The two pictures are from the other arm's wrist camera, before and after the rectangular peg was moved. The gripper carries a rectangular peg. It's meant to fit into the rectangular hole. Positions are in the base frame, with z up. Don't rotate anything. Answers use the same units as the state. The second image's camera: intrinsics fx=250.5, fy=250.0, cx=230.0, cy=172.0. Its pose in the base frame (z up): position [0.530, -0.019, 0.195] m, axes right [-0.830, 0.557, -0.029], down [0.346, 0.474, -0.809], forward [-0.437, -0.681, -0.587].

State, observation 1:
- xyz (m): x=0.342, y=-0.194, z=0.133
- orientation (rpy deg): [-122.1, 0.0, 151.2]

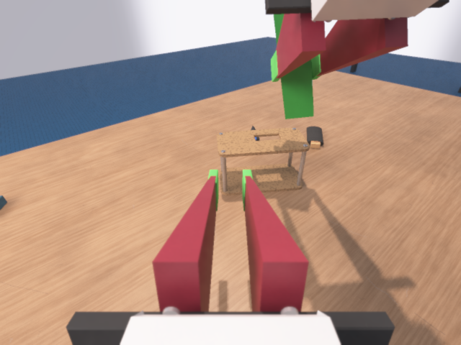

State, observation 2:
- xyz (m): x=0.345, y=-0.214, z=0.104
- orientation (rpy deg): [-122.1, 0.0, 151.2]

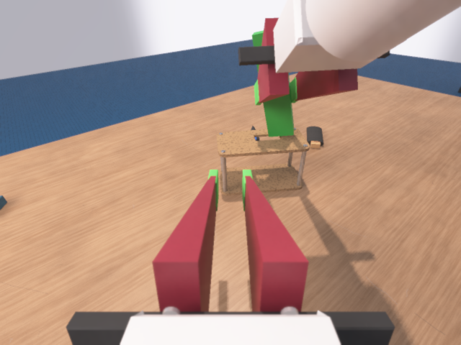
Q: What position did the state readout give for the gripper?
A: x=0.345, y=-0.214, z=0.104
